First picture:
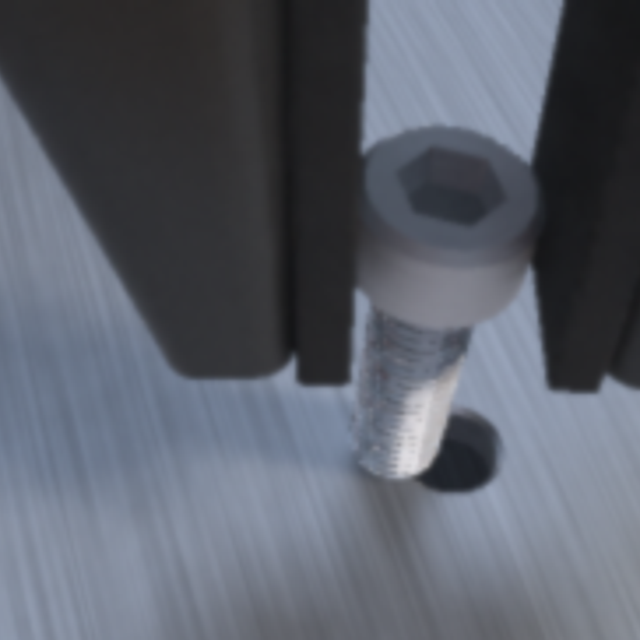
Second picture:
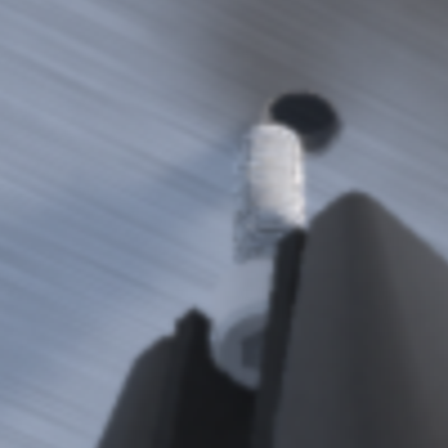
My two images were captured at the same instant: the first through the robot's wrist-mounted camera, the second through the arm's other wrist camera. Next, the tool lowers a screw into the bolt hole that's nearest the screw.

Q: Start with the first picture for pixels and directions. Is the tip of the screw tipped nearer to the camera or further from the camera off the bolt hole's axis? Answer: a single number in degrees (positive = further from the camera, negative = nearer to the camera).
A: 4.6
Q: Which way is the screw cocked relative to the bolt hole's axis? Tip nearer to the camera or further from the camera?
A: further
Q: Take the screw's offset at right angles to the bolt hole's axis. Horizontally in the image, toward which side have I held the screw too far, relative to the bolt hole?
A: The left.
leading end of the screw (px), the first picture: x=393, y=440
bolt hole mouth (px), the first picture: x=449, y=448
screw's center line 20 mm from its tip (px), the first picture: x=446, y=210
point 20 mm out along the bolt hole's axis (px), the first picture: x=496, y=191
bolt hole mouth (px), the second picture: x=300, y=125
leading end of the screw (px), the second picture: x=269, y=150
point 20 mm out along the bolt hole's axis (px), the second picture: x=278, y=299
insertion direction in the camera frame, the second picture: [-0.06, -0.60, 0.80]
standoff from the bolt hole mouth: 0.4 mm
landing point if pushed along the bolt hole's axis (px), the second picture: x=269, y=147
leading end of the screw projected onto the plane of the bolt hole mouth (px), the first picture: x=393, y=444
